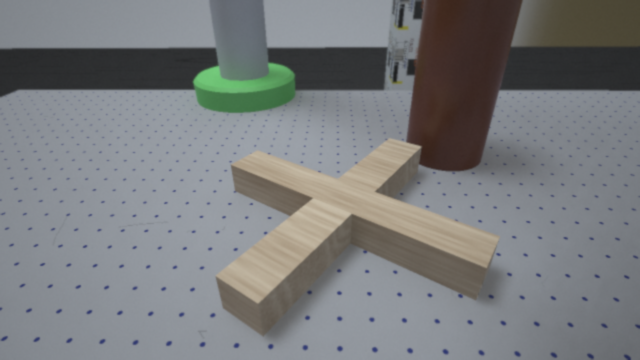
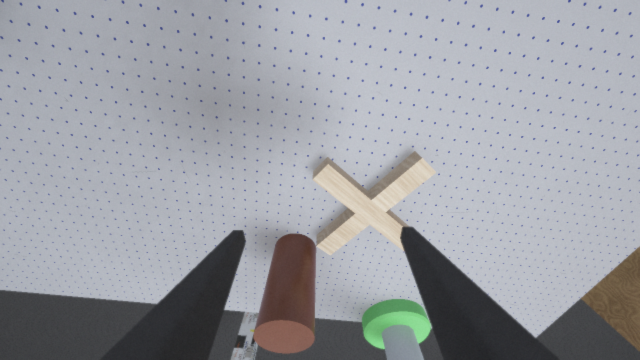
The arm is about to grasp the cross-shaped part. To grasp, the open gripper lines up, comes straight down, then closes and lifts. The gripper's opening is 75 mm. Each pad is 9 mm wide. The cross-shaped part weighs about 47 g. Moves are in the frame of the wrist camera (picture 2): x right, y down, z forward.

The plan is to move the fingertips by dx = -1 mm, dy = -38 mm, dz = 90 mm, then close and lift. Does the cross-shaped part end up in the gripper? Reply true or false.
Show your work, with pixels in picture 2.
Open fingertips: (278, 167) and (362, 165)
Their height above the table: 6 mm
Way in: clear.
The fingers overlap it by 11 mm from their tips.
They meet a corner or a slope.
That's too steep for friction to hold.
Answer: false

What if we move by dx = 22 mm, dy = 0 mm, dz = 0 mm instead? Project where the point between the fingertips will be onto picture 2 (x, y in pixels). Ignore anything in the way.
(367, 234)

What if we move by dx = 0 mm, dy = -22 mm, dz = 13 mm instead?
(322, 188)
